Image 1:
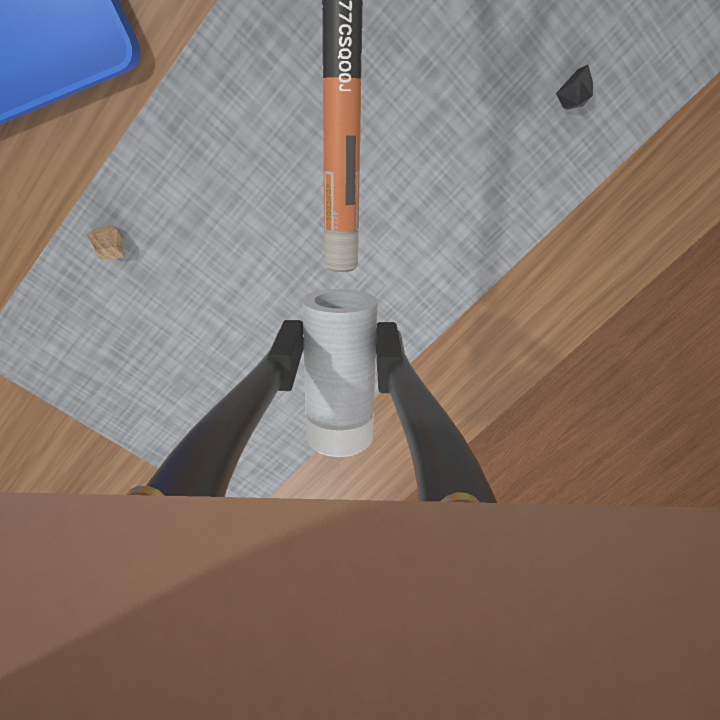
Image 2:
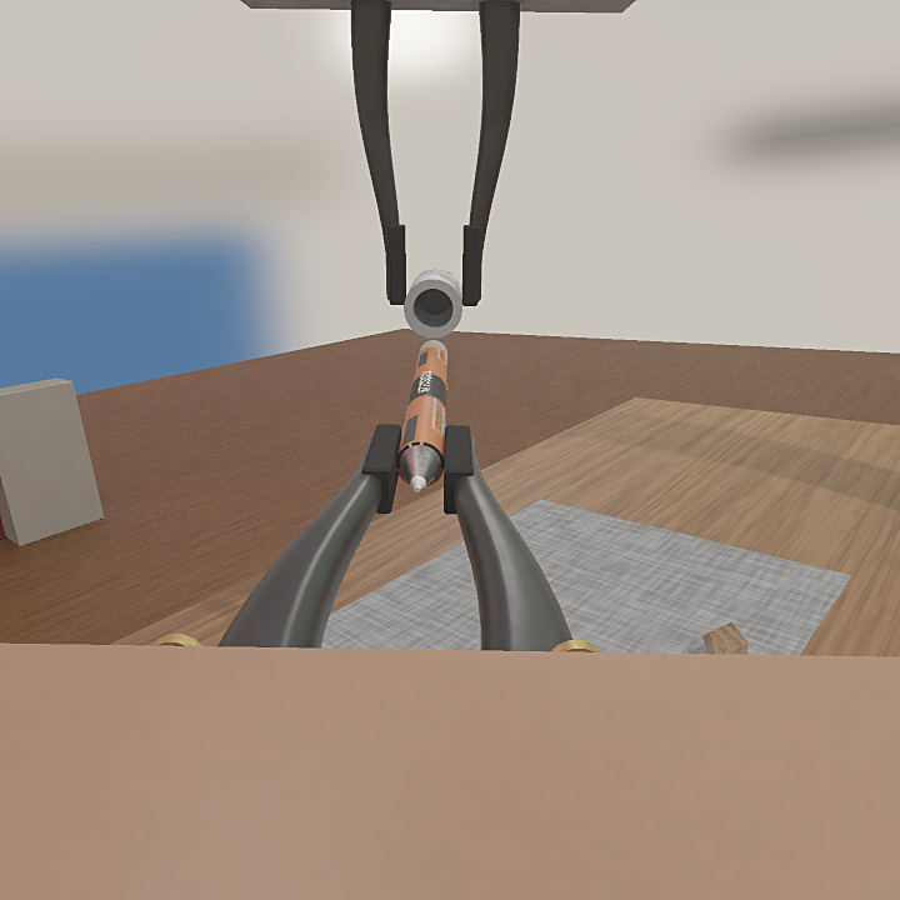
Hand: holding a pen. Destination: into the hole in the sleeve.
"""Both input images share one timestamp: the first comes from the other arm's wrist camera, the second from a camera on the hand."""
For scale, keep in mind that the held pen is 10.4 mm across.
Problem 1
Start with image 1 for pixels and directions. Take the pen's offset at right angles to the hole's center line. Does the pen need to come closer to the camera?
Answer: Yes.
